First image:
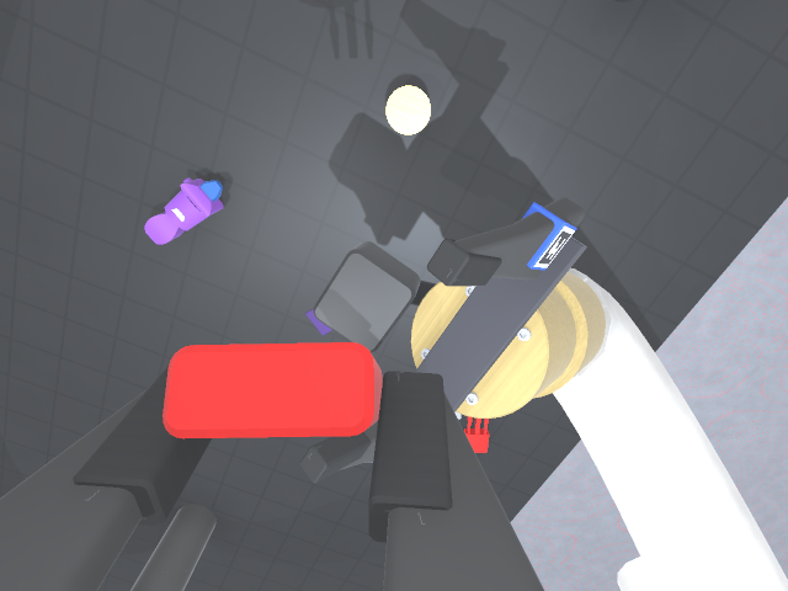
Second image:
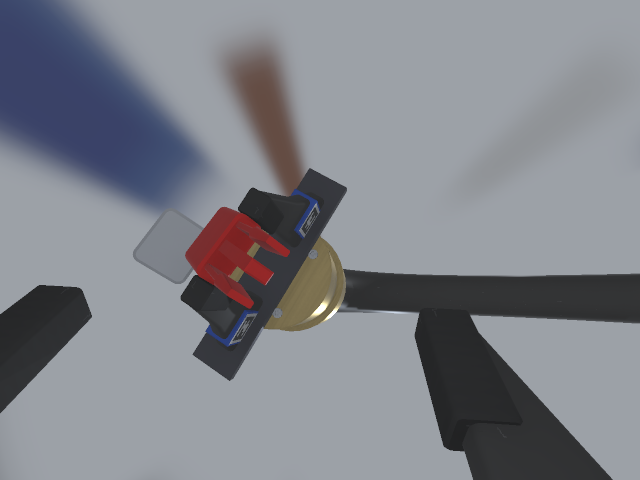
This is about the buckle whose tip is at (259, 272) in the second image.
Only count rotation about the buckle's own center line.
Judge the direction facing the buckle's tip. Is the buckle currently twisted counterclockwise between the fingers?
No
